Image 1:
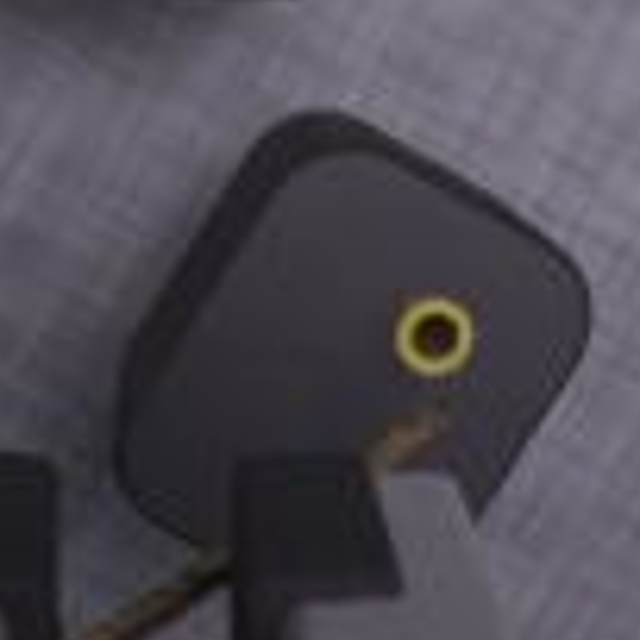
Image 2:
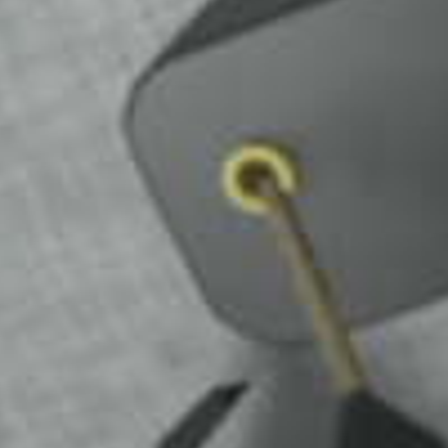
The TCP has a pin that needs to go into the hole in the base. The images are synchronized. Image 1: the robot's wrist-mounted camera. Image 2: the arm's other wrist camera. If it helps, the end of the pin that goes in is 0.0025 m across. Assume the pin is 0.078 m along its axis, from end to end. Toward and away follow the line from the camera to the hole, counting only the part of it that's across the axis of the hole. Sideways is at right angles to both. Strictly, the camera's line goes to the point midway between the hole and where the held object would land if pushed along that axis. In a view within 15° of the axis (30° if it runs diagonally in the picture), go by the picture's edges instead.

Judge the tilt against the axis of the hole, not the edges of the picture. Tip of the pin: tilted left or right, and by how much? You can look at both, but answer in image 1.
Right by 29°

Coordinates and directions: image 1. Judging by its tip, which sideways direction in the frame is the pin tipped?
Right

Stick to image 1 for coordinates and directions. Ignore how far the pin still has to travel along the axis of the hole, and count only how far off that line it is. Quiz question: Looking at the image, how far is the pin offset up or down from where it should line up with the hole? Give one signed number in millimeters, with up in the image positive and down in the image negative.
-5 mm
